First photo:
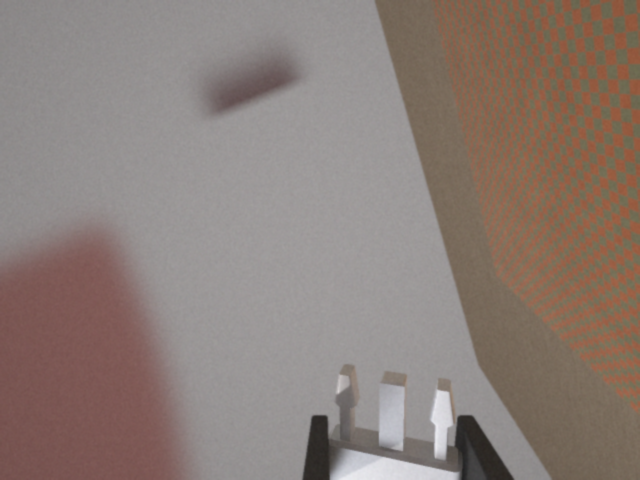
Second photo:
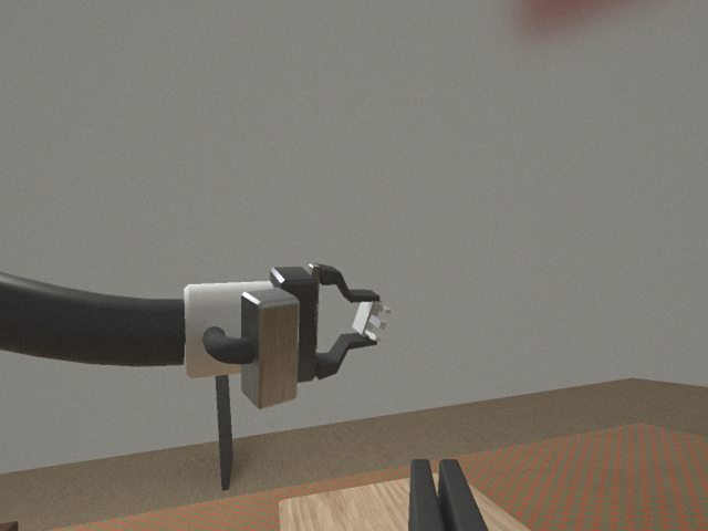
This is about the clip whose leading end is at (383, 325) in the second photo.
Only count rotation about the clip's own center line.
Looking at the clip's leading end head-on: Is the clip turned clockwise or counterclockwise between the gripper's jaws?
Clockwise

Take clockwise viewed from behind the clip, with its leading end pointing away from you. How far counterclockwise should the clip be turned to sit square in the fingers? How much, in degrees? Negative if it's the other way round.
-19

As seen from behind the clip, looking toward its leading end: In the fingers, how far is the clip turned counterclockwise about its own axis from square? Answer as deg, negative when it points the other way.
19

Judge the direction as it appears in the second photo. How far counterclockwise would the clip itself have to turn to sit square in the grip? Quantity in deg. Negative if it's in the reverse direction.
19
